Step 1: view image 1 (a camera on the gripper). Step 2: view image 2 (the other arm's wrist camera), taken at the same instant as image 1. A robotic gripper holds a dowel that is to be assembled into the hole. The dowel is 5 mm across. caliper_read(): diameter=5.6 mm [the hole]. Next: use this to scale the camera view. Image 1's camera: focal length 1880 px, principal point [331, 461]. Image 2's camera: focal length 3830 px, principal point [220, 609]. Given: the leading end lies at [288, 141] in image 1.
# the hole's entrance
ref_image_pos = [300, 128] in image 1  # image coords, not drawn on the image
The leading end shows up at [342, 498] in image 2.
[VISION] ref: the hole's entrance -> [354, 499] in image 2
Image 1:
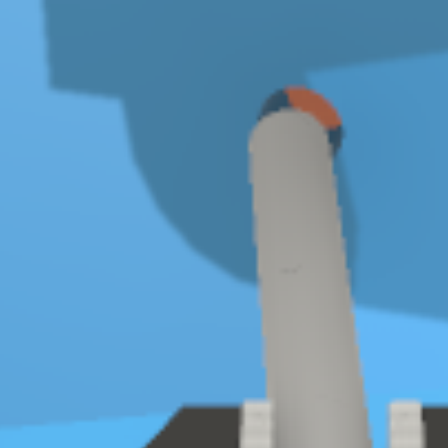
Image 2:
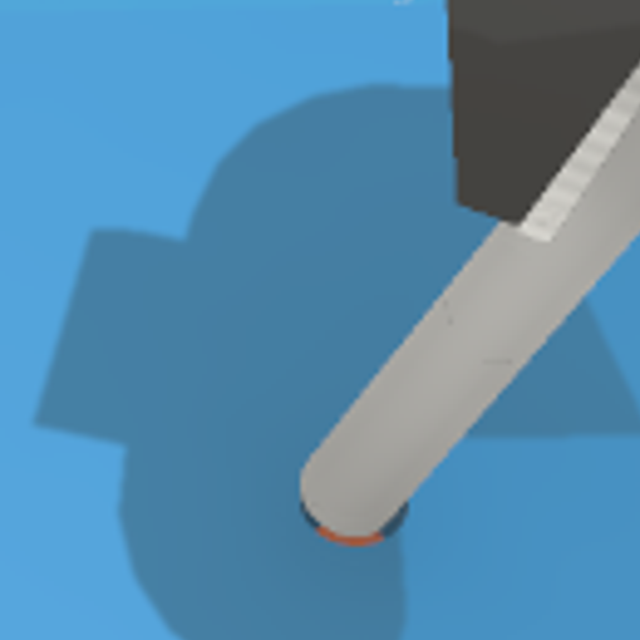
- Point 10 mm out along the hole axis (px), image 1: [255, 200]
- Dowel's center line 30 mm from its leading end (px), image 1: [318, 423]
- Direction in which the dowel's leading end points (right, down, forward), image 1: [-0.07, -0.60, 0.79]
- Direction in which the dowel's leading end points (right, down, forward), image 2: [-0.34, 0.42, 0.84]
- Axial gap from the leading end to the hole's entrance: 1 mm
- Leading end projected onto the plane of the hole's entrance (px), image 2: [341, 506]
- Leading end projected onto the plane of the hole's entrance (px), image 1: [291, 135]
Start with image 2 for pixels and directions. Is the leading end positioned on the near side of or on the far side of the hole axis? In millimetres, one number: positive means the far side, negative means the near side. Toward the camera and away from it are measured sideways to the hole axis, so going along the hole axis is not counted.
-1
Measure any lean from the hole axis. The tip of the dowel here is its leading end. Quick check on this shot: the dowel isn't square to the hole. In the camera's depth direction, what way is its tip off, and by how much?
Away from the camera, 4°
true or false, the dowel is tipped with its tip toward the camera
false
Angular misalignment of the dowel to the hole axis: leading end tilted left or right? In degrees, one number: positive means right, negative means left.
-18
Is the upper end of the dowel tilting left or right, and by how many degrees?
Right, 18 degrees
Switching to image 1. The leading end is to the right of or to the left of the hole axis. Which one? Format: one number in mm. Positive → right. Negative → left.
-1
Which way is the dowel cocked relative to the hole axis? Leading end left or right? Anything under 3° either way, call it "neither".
Left
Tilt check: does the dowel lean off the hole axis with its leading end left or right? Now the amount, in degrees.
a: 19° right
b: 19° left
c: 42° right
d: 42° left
b
